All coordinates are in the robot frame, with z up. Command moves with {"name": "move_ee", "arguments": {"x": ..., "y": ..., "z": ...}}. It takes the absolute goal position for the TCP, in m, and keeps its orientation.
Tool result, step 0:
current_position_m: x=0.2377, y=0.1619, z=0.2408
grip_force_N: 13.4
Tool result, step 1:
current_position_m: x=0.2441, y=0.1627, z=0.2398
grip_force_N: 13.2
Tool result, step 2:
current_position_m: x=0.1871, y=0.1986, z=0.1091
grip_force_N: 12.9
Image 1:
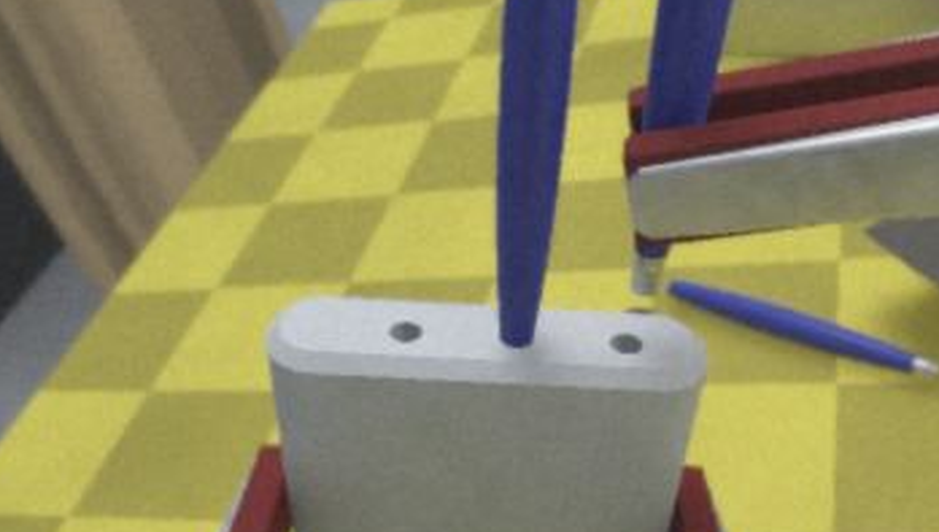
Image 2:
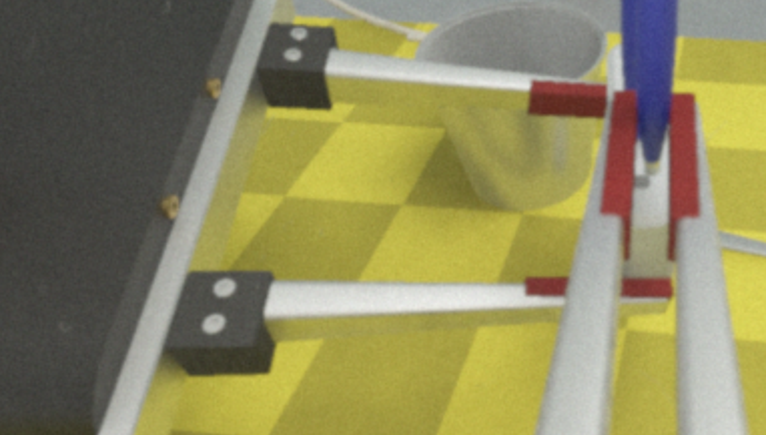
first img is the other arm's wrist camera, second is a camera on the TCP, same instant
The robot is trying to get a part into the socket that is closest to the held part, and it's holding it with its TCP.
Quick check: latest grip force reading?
12.9 N
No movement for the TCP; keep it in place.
{"name": "move_ee", "arguments": {"x": 0.1871, "y": 0.1986, "z": 0.1091}}
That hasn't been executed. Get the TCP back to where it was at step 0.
{"name": "move_ee", "arguments": {"x": 0.2377, "y": 0.1619, "z": 0.2408}}
